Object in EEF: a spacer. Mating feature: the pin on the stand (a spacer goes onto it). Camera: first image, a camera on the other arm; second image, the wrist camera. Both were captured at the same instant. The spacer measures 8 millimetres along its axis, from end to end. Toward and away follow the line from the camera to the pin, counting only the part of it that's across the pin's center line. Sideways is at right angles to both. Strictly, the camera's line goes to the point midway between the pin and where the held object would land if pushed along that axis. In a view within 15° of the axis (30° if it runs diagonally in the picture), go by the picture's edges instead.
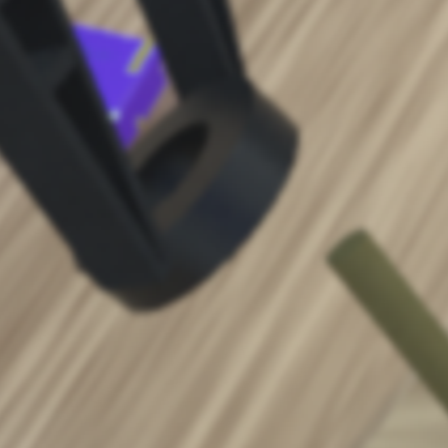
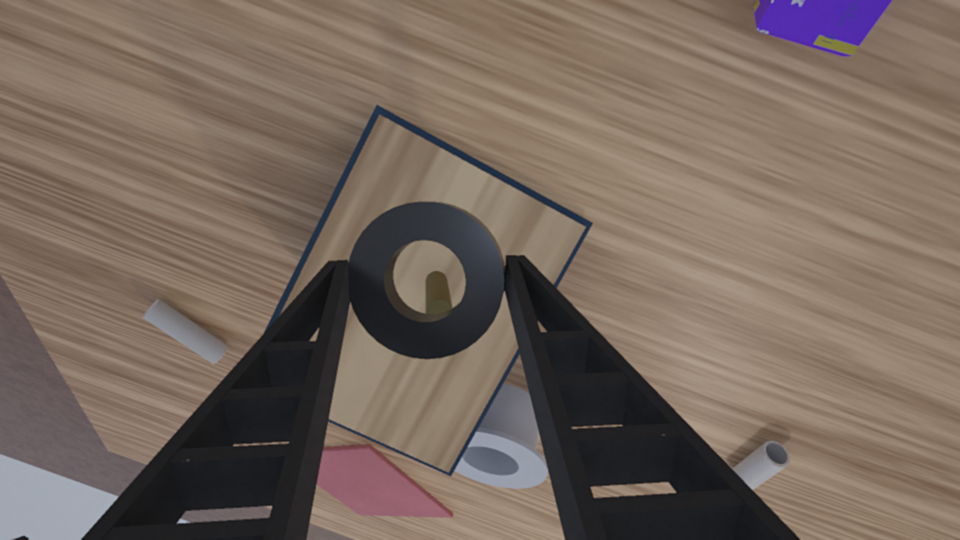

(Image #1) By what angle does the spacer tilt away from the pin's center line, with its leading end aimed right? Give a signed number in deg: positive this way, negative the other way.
9

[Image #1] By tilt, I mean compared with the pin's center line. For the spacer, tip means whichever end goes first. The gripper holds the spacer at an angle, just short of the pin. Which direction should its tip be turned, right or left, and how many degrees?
Left, 9 degrees

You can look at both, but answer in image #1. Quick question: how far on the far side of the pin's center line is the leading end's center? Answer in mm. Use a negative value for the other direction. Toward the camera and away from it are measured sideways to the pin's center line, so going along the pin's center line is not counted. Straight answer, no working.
4.7

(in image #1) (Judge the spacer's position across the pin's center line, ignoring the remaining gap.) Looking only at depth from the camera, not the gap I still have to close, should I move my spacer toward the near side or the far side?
Toward the near side.

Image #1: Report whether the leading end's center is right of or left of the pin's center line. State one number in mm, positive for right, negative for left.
-10.6

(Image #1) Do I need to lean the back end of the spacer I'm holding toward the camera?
No.

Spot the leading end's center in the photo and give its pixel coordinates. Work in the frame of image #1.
x=209, y=213

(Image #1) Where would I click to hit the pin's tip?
x=346, y=245

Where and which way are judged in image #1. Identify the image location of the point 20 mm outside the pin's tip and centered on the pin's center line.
x=247, y=121

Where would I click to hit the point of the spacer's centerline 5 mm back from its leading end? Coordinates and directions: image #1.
x=180, y=188

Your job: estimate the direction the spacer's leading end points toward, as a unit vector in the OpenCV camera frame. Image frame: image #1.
[0.63, 0.61, 0.48]

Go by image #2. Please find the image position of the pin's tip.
x=439, y=313

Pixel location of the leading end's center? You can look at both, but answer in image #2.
x=431, y=276

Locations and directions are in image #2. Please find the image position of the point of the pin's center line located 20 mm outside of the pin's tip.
x=442, y=339

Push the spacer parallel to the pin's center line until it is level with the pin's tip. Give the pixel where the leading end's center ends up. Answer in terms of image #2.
x=430, y=265

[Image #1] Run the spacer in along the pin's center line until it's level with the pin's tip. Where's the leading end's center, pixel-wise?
x=272, y=290

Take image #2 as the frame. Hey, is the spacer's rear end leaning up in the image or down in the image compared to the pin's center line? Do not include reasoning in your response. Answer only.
up

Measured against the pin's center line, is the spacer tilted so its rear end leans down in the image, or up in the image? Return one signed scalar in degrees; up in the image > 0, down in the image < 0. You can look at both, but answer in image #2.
4
